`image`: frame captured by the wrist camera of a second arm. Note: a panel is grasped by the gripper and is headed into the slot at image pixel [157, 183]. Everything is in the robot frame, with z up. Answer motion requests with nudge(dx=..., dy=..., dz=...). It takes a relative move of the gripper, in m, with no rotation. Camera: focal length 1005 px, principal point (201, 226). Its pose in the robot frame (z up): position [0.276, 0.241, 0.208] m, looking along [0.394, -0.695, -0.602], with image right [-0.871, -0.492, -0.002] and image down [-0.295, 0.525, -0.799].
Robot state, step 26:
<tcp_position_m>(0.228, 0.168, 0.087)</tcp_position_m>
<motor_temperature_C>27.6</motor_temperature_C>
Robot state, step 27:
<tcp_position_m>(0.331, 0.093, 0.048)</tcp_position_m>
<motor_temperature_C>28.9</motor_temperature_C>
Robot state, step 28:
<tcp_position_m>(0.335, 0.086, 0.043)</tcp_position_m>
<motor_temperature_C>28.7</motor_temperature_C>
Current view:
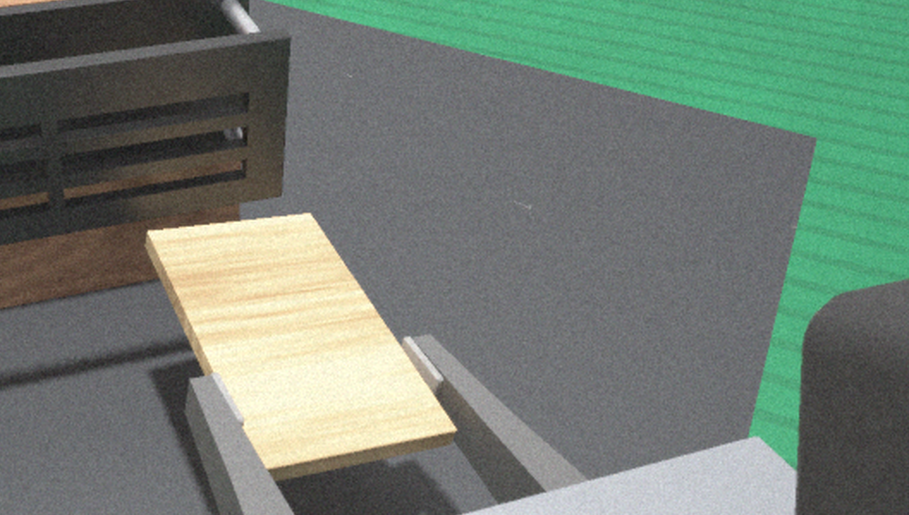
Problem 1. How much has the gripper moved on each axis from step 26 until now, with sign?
(0.107, -0.082, -0.044)
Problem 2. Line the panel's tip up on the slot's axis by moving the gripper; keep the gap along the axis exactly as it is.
nudge(dx=0.013, dy=0.013, dz=0.017)
